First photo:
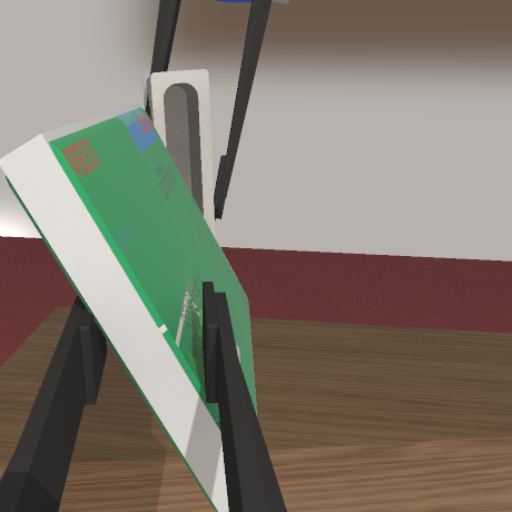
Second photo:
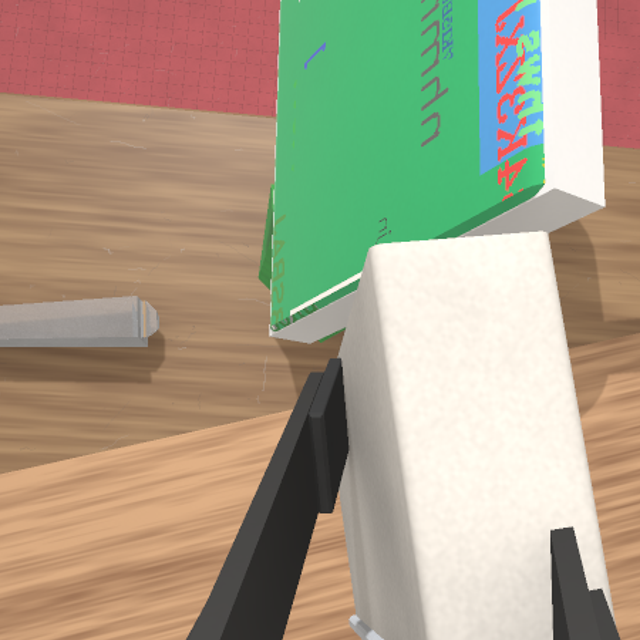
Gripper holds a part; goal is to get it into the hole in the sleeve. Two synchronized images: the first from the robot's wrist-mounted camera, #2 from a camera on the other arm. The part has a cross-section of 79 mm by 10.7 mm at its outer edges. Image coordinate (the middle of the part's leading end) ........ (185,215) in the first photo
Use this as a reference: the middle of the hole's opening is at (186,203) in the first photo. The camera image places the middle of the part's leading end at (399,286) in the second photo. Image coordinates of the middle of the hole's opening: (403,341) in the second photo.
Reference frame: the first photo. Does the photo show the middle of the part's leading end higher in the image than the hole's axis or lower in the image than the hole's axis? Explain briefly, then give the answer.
Leading end at (185,215), hole at (186,203)
Gap along the axis ≈ 9.5 mm
Pushed straight in, it lands at (183,211)
Its miss has a component of 7.6 px toward the bottom of the picture
Scale that way ≈ 2.83 px/mm
Offset = 7.6 / 2.83 = 2.7 mm
=> Lower
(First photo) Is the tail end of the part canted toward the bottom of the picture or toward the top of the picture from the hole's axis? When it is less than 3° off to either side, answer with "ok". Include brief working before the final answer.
Leading end at (185,215)
50 mm back along its center line: (174,253)
If it were straight, that would be at (202,246)
The difference has a component of 6.5 px toward the bottom of the picture
At about 3.64 px/mm, that's 6.5 / 3.64 = 1.8 mm
Its tail end leans asin(1.8 / 50) = 2° that way, so its leading end points toward the top of the picture
=> ok
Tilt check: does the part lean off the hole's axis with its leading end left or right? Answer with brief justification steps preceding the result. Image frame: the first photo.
Leading end at (185,215)
50 mm back along its center line: (174,253)
If it were straight, that would be at (202,246)
The difference has a component of 27.9 px left
At about 3.68 px/mm, that's 27.9 / 3.68 = 7.6 mm
Its tail end leans asin(7.6 / 50) = 9° that way, so its leading end points right
=> Right
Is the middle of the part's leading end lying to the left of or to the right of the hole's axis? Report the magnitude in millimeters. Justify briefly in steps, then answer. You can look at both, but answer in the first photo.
Leading end at (185,215), hole at (186,203)
Gap along the axis ≈ 9.5 mm
Pushed straight in, it lands at (183,211)
Its miss has a component of 3.1 px left
Scale that way ≈ 2.8 px/mm
Offset = 3.1 / 2.8 = 1.1 mm
=> Left, 1.1 mm
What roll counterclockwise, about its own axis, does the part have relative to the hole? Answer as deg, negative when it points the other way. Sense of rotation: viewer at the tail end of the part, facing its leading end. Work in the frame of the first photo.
26
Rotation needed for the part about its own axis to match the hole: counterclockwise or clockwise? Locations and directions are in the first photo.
Clockwise
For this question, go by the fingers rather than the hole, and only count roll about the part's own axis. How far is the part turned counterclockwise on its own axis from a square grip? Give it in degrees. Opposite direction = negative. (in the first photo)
28
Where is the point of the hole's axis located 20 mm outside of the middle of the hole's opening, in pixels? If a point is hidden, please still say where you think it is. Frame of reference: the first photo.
(192,212)
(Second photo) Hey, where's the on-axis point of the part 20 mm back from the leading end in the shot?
(400,168)
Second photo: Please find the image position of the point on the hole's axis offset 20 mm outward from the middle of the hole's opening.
(384,217)
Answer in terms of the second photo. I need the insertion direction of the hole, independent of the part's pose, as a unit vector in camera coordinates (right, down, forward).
[0.15, 0.98, -0.11]
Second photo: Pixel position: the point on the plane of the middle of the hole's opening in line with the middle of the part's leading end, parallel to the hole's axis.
(408,344)
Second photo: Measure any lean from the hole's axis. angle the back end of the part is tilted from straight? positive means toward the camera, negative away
-3°
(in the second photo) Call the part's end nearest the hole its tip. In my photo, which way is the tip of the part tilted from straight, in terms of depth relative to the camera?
Toward the camera
